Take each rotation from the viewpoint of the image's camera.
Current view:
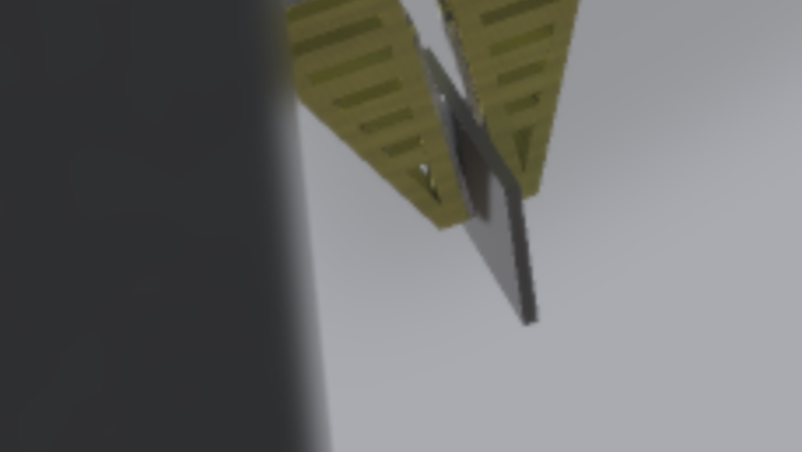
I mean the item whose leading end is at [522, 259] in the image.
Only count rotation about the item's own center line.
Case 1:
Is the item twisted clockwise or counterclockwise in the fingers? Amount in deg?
Clockwise, 6.2°

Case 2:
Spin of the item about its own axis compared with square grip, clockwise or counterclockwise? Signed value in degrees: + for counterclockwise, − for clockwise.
-6.2

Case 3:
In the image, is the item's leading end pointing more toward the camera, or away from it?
Toward
